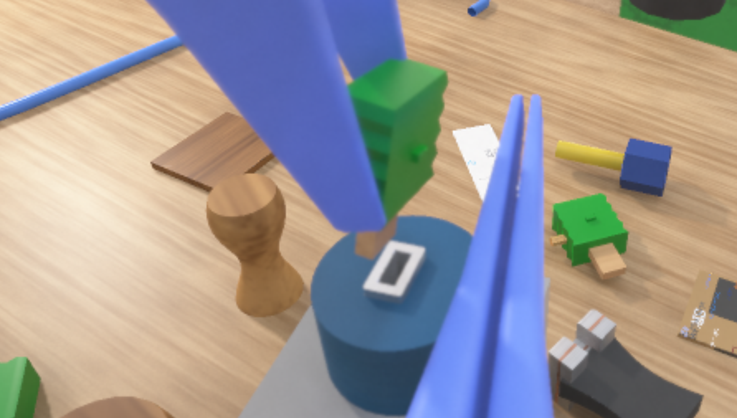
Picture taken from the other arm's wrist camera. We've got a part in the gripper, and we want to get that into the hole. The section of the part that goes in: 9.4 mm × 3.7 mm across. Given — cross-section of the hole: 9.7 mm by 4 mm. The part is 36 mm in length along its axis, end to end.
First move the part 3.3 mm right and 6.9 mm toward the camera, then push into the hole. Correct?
No. That move goes the wrong way. Swing the part's top 12° left and 7° toward the camera, pivoting on its bottom. Turn it 4° counterclockwise, as seen from its top. Shift the part 3.3 mm right and 6.9 mm away from the camera. Then slide it straight in.
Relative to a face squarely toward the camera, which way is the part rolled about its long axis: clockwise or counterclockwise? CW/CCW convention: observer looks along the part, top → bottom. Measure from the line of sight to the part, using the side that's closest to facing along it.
clockwise
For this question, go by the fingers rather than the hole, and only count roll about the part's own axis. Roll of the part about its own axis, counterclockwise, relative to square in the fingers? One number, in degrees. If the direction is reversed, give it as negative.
-17
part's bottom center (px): [375, 244]
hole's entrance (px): [395, 267]
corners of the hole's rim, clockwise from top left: [395, 249], [412, 253], [394, 285], [377, 282]
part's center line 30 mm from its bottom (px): [391, 111]
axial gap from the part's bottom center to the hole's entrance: 15.0 mm
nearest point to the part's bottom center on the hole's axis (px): [388, 218]
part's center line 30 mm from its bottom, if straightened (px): [357, 123]
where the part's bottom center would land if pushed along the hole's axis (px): [382, 294]
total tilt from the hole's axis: 13°
